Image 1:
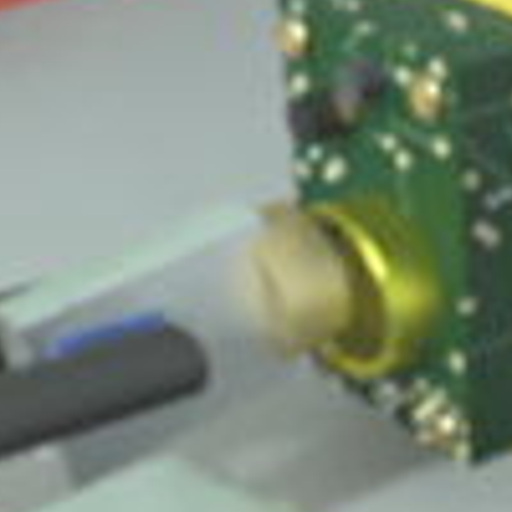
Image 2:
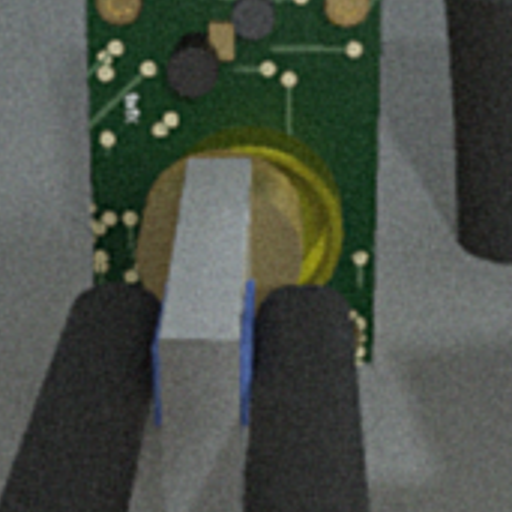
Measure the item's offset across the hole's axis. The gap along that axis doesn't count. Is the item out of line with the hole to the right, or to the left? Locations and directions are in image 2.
left

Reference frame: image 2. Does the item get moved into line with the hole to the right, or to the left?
right

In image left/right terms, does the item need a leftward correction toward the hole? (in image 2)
No

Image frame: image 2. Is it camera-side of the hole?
Yes.

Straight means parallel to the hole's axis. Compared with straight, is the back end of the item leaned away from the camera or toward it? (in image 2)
Away from the camera

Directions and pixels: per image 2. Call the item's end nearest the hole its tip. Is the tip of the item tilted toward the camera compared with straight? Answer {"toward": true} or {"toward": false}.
{"toward": true}

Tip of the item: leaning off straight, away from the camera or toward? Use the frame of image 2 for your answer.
Toward
